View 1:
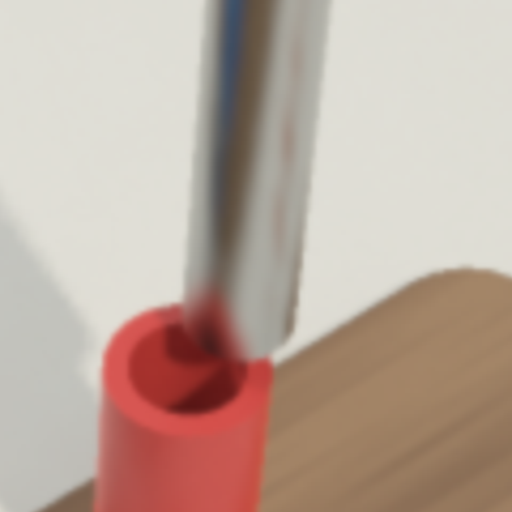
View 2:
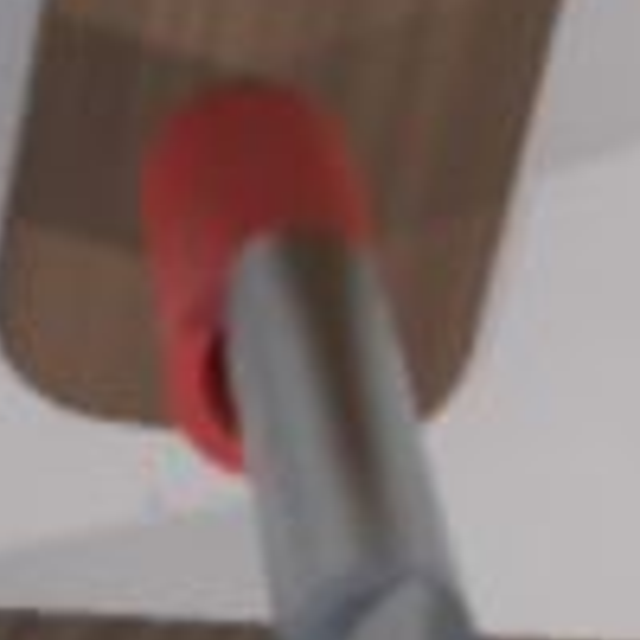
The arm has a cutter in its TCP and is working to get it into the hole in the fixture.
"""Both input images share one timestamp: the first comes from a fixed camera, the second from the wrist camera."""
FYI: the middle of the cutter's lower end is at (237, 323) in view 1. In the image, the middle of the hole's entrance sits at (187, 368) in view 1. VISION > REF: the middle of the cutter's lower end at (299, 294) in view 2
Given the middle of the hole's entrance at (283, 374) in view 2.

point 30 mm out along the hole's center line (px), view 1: (206, 116)
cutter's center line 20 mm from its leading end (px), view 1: (253, 158)
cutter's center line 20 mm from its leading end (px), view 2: (330, 434)
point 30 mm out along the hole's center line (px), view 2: (328, 599)
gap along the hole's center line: 1.4 mm
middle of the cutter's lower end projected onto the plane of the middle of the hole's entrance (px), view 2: (297, 285)
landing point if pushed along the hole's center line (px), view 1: (236, 334)

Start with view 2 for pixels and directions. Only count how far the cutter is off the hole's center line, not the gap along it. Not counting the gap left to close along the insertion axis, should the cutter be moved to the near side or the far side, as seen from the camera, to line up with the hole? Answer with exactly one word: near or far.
far
